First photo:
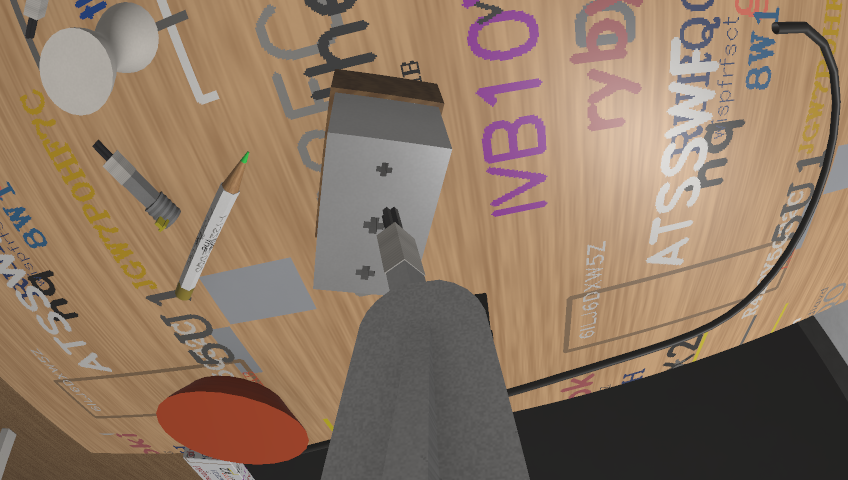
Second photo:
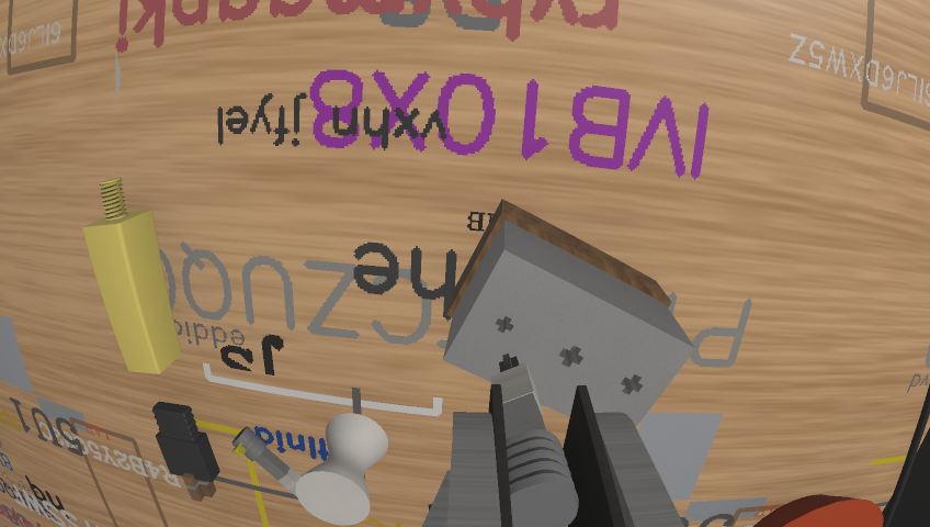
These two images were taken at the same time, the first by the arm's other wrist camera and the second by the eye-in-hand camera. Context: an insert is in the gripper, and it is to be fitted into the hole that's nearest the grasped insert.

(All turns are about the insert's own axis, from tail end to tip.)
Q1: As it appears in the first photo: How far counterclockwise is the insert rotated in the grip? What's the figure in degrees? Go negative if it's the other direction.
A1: 25
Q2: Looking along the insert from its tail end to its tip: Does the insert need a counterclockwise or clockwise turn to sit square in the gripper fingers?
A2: Clockwise
